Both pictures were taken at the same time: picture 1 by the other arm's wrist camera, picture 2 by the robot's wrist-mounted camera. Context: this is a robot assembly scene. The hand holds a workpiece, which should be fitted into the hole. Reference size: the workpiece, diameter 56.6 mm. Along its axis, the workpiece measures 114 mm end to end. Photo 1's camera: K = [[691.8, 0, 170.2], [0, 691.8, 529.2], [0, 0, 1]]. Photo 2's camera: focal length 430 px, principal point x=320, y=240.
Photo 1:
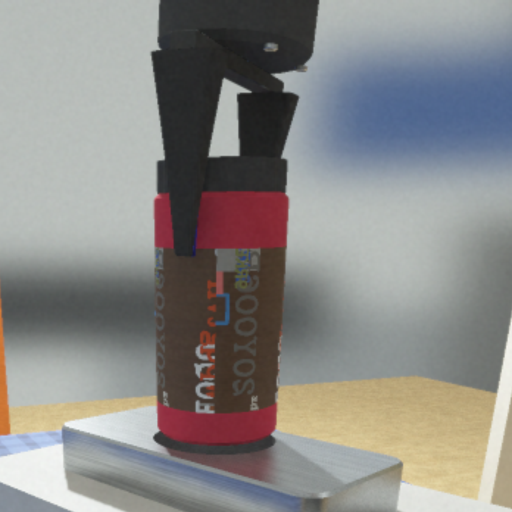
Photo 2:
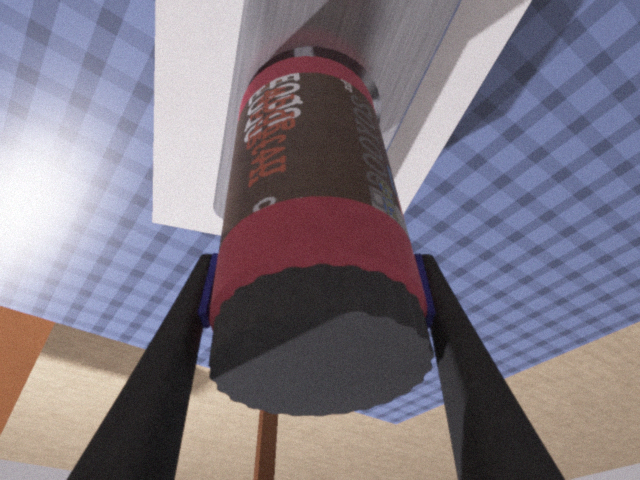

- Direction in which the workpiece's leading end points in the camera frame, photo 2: [-0.05, -0.73, 0.68]
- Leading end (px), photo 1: x=216, y=429
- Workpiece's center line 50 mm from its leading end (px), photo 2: x=311, y=199
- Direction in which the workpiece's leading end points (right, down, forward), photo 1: [0.01, 0.91, 0.41]
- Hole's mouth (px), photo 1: x=214, y=438
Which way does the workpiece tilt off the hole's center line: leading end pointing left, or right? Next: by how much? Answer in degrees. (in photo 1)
Right, 1 degree
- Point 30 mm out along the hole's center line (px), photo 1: x=216, y=374
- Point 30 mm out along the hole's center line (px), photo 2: x=312, y=157
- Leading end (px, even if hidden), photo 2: x=307, y=120
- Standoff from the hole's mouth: 3.9 mm
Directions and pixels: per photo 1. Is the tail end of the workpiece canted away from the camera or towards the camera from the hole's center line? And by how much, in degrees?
Towards, 3 degrees
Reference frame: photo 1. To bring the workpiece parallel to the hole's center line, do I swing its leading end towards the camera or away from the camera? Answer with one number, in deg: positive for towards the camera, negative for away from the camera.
3
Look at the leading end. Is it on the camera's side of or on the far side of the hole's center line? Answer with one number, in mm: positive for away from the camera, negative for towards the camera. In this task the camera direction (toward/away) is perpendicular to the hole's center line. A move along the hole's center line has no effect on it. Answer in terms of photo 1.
2.1
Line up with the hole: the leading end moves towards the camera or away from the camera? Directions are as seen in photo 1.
Towards
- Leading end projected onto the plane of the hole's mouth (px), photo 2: x=307, y=115
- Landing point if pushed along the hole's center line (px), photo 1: x=216, y=437
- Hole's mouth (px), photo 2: x=312, y=115
